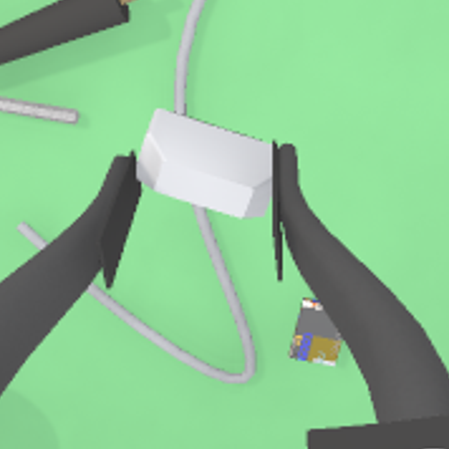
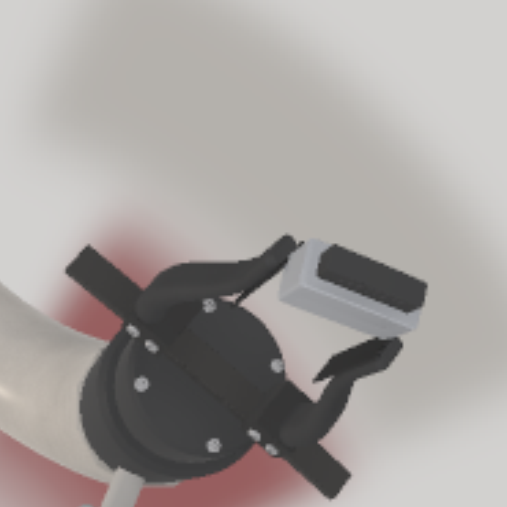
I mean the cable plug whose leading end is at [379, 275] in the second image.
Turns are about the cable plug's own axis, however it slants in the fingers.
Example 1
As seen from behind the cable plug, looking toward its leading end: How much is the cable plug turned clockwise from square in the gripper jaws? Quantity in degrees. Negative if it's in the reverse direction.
25

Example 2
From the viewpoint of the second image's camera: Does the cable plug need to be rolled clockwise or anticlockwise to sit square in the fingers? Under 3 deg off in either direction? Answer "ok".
Clockwise

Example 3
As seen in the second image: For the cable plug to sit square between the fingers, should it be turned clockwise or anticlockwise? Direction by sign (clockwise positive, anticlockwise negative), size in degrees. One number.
25
